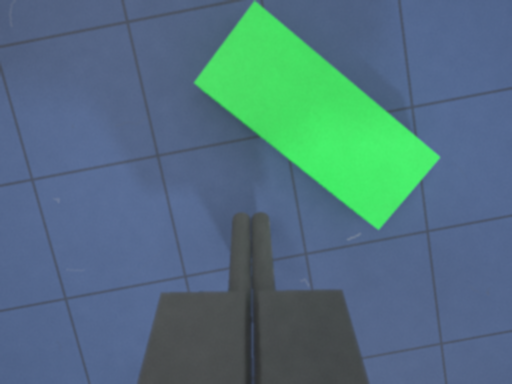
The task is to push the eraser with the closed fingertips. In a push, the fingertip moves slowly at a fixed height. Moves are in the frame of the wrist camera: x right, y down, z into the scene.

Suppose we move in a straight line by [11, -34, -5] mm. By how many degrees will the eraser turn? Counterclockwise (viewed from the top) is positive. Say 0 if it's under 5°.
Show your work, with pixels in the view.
The push goes from [251, 245] to [297, 99].
In the view, it goes mostly up.
The center of mass is at [315, 121].
The push's line passes left of the center of mass.
Pushing up, left of the center of mass, turns it clockwise.
Answer: -36

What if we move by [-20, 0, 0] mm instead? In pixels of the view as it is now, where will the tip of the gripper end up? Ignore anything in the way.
[169, 245]

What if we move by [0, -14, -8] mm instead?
[250, 188]

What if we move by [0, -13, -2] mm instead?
[251, 192]
